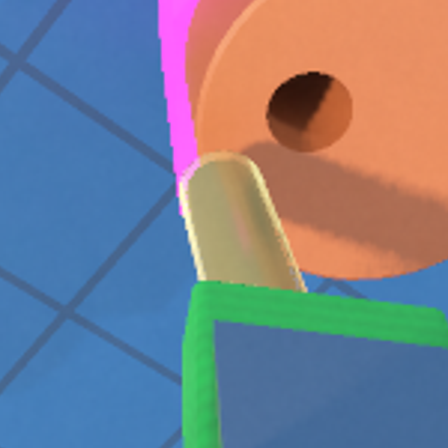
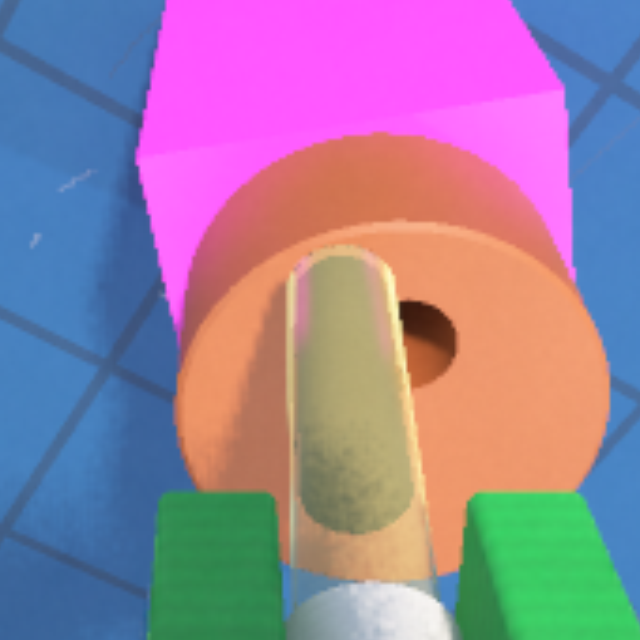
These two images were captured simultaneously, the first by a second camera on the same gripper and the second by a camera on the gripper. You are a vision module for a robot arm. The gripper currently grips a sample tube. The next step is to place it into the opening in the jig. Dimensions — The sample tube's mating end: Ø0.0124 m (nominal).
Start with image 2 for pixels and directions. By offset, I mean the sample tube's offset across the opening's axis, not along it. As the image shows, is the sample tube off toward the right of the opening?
No

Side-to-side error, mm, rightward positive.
-6.5 mm

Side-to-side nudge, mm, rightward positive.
6.5 mm

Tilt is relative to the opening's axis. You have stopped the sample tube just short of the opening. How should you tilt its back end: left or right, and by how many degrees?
Right, 1.8°

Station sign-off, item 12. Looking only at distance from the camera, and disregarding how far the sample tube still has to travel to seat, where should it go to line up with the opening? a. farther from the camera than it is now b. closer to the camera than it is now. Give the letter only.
a

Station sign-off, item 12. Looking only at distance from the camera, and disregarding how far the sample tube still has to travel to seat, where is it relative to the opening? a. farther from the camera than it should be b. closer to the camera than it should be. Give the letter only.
b

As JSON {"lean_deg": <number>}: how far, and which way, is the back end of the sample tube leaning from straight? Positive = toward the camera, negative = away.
{"lean_deg": -3.4}

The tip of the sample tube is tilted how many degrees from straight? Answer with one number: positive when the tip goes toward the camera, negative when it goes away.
+3.4°
